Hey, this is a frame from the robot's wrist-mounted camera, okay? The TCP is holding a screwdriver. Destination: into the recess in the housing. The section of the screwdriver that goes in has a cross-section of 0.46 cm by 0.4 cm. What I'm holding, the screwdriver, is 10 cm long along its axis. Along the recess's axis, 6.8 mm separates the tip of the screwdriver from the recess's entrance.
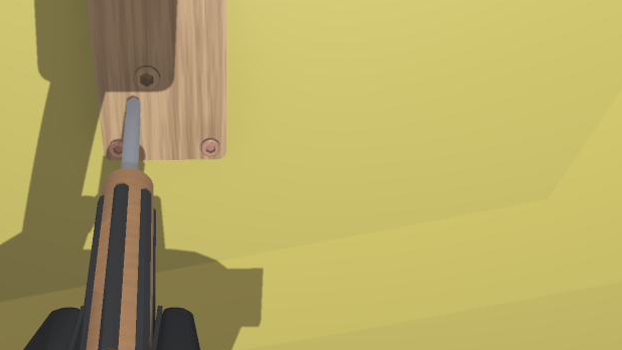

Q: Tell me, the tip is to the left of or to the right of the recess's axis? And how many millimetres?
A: Left, 2.2 mm
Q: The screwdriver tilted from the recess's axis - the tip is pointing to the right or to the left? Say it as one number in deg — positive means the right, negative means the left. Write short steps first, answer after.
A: Tip at [133, 103]
50 mm back along its center line: [126, 207]
If it were straight, that would be at [110, 196]
The difference has a component of 18.5 px to the right
At about 4.17 px/mm, that's 18.5 / 4.17 = 4.4 mm
Its rear end leans asin(4.4 / 50) = 5° that way, so its tip points to the left
Answer: -5
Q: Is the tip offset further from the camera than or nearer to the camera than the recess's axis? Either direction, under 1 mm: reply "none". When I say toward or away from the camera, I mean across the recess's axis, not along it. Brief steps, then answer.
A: Tip at [133, 103], recess at [146, 79]
Gap along the axis ≈ 6.8 mm
Pushed straight in, it lands at [136, 93]
Its miss has a component of 15.9 px further from the camera
Scale that way ≈ 2.77 px/mm
Offset = 15.9 / 2.77 = 5.7 mm
Answer: Further
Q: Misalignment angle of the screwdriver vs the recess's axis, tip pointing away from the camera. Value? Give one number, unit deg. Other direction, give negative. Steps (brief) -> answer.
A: If it were straight, the screwdriver would be seen about 28° from end-on
It's seen about 31° from end-on
Its rear end leans 31 - 28 = 3° further from the camera, so its tip points nearer to the camera
Answer: -3
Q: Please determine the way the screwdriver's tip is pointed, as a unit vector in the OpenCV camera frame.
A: [-0.10, -0.52, 0.85]
